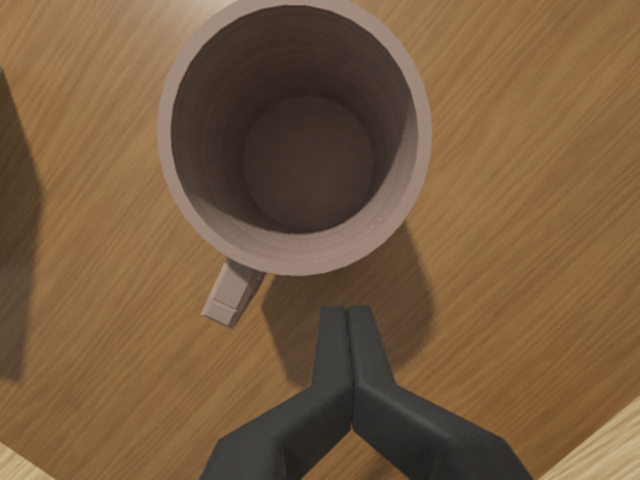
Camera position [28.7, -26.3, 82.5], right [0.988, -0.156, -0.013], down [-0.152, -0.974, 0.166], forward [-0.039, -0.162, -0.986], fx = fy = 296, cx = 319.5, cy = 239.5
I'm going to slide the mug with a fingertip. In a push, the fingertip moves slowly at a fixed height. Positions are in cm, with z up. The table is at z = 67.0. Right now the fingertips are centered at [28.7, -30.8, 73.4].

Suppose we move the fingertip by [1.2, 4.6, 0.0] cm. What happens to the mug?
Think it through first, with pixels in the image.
The push goes from [345, 329] to [362, 181].
In the image, it goes mostly up.
The center of mass is at [297, 173]. Projected to the push's height, it's at [288, 167].
The push's line passes right of the center of mass.
Pushing up, right of the center of mass, turns it counterclockwise.
Answer: It slides, and turns counterclockwise by about 30° (seen from above).
